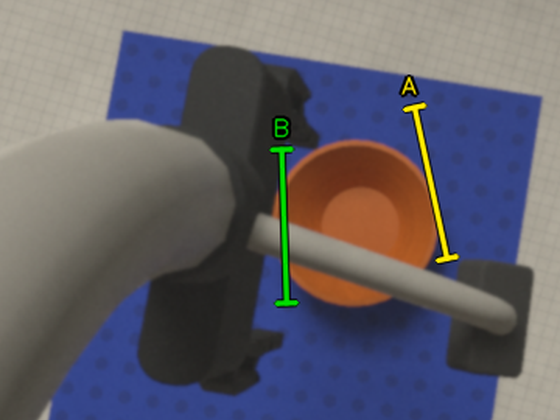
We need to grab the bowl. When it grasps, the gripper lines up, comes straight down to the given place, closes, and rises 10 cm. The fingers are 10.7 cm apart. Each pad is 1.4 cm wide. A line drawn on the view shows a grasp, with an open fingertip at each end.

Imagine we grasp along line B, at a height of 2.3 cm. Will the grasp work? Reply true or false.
false
